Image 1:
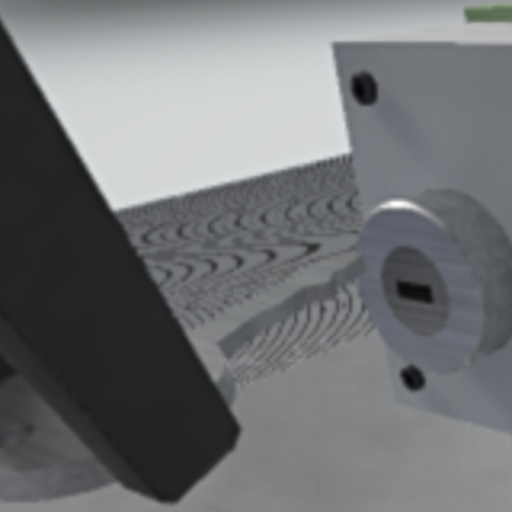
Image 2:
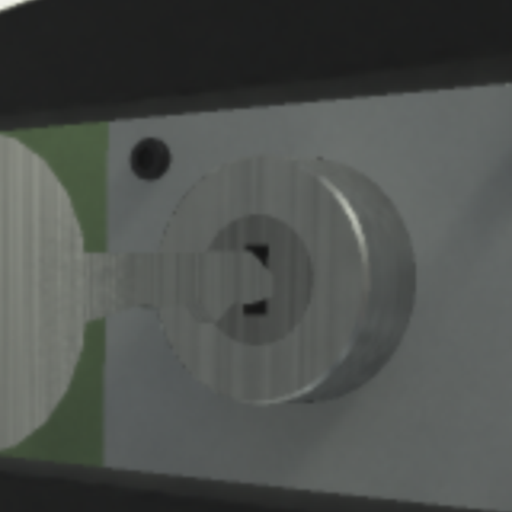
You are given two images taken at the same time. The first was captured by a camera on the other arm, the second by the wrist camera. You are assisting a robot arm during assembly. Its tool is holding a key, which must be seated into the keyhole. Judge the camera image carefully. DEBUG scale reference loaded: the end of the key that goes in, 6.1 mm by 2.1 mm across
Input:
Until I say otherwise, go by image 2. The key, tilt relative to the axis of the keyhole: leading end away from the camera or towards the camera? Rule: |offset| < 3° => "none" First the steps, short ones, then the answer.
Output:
If it were straight, the key would be seen about 33° from end-on
It's seen about 40° from end-on
Its back end leans 40 - 33 = 7° away from the camera, so its leading end points towards the camera
Final answer: Towards
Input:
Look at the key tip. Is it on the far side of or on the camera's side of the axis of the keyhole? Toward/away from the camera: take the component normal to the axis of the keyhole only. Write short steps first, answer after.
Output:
Image 2: leading end at x=263, y=286, keyhole at x=255, y=279
Image 1: leading end at x=359, y=262, keyhole at x=414, y=292
Let g be the gap along the axis, d the offset away from image 2's camera, and s the offset downward in image 2
s ≈ 0.5 mm
In image 2 it looks -0.7 mm out along the axis: 0.54 g + 0.84 d = -0.7
In image 1 it looks 4.7 mm out along the axis: 0.76 g + 0.25 d - 0.6 s = 4.7
Solving: g = 8.7 mm, d = -6.4 mm
Final answer: Camera's side
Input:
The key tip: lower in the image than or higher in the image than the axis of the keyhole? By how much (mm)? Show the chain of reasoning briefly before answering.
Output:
Leading end at x=263, y=286, keyhole at x=255, y=279
Gap along the axis ≈ 8.8 mm
Pushed straight in, it lands at x=316, y=286
Its miss has a component of 5.8 px down in the image
Scale that way ≈ 10.97 px/mm
Offset = 5.8 / 10.97 = 0.5 mm
Final answer: Lower, 0.5 mm
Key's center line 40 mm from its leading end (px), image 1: x=62, y=426
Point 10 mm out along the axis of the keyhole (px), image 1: x=357, y=315
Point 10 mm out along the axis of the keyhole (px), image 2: x=194, y=278
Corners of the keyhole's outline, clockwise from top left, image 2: x=244, y=244, x=268, y=244, x=267, y=315, x=243, y=315
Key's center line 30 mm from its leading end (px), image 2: x=19, y=291
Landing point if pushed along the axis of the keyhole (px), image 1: x=410, y=243
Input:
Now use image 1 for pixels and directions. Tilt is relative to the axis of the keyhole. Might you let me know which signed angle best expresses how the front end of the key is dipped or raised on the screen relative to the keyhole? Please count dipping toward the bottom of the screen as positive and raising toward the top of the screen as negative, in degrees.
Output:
-7°
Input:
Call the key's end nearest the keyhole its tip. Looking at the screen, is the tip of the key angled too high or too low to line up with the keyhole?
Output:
Too high
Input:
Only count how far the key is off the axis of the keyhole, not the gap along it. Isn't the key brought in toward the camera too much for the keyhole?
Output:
Yes
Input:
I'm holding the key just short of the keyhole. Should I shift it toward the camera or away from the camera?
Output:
I should shift it away from the camera.
